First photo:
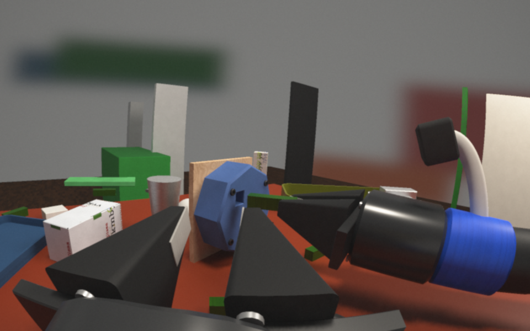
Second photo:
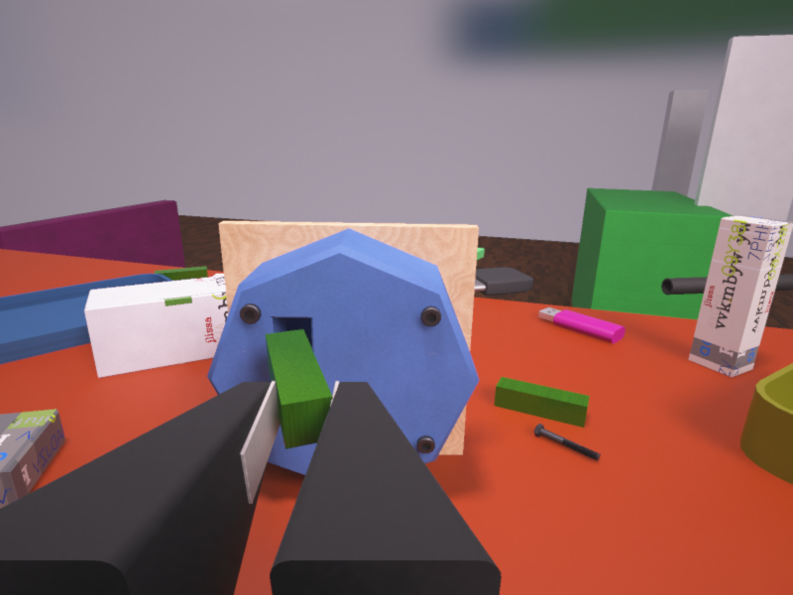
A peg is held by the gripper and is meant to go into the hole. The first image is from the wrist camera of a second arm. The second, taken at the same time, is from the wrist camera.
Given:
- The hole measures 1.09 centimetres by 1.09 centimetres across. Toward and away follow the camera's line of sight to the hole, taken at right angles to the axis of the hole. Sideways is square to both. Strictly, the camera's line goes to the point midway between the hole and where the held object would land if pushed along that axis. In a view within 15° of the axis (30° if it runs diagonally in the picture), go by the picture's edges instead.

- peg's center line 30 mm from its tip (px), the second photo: (302, 403)
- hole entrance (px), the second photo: (292, 336)
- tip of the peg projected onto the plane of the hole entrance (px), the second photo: (292, 336)
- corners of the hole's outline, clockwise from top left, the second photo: (271, 318), (310, 318), (312, 354), (274, 353)
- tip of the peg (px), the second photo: (285, 348)
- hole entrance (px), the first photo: (240, 198)
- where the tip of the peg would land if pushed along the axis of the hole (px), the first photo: (240, 198)
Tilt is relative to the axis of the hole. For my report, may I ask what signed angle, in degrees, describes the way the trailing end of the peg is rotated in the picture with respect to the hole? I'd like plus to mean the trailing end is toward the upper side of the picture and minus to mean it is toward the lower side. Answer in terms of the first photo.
+7°
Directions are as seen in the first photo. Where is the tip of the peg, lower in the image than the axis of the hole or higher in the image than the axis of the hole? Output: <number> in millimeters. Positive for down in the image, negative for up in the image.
0.0
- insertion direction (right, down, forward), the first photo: [-0.86, -0.12, 0.50]
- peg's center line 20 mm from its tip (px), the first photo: (273, 202)
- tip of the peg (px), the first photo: (248, 200)
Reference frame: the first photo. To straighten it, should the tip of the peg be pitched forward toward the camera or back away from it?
The tip should be pitched back away from the camera.
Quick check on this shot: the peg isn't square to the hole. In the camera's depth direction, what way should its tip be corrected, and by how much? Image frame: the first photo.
Away from the camera, 18°
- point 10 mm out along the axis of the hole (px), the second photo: (284, 351)
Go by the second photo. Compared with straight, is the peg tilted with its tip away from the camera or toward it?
It's tilted with its tip away from the camera.
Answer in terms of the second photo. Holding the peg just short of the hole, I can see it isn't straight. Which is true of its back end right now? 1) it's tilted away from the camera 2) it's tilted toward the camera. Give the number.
2
